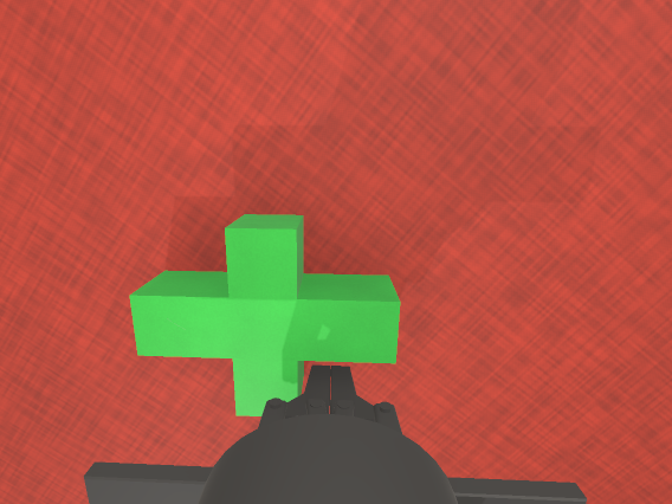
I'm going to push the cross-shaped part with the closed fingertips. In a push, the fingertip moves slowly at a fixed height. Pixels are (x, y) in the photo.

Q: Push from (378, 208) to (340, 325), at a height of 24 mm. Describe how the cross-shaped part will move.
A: It slides, and turns clockwise by about 20° (seen from above).

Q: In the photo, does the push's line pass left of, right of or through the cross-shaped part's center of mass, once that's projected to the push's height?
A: Right of it

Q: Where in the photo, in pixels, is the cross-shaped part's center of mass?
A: (270, 313)

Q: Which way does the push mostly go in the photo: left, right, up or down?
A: down
